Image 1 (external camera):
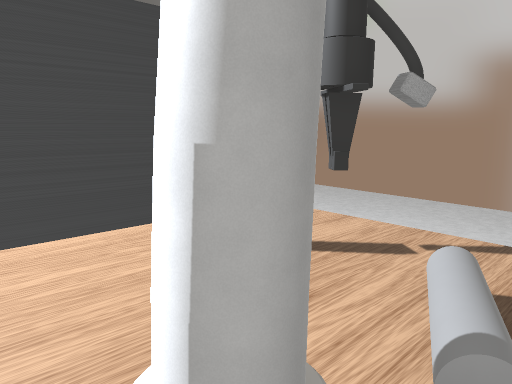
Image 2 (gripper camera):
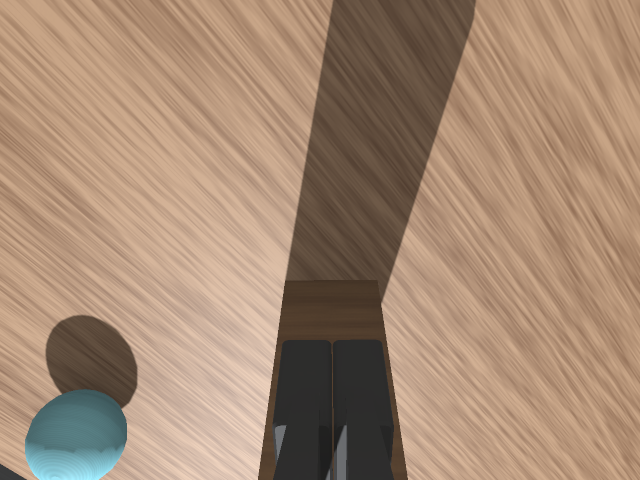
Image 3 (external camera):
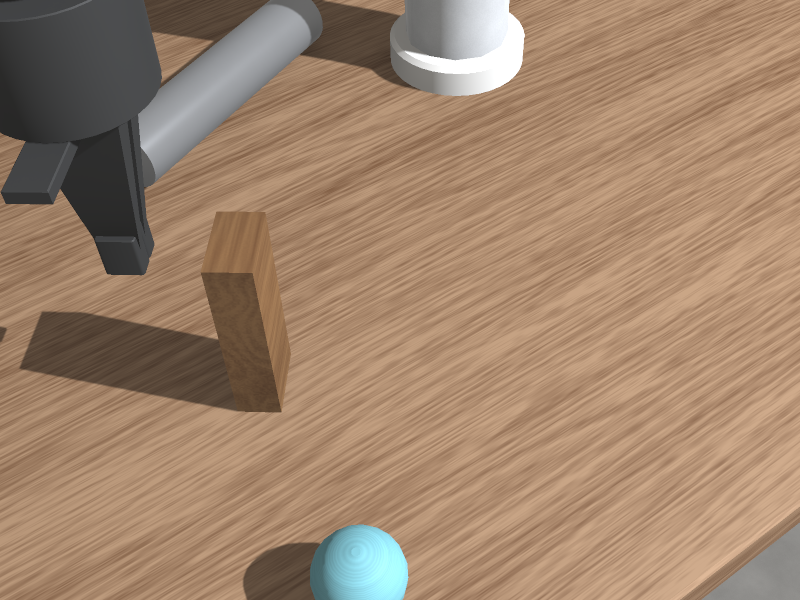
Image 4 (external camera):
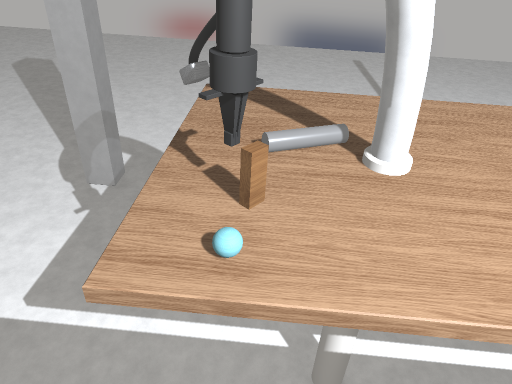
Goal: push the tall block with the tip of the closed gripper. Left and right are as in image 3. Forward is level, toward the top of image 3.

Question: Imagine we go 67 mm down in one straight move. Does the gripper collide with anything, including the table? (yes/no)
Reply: no
